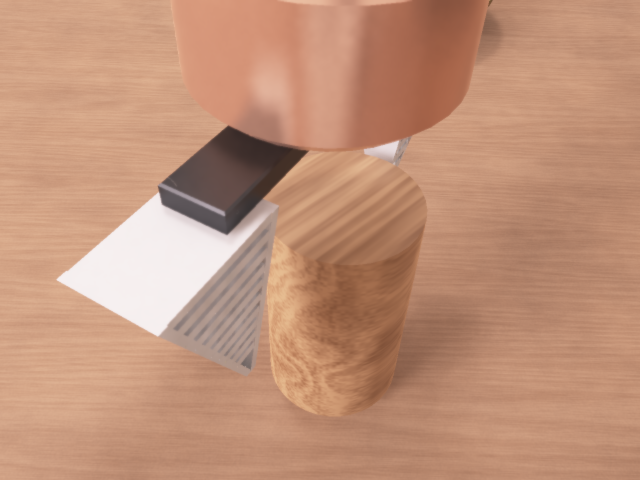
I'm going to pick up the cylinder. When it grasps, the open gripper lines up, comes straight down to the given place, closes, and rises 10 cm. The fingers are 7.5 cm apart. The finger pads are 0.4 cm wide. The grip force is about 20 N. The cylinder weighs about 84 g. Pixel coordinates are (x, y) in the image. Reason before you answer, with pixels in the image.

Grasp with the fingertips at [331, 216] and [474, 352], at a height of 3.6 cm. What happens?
Way in: clear.
The fingers overlap it by 4.5 cm from their tips.
They meet a corner or a slope.
That's too steep for friction to hold.
Answer: It slips out as the fingers close.
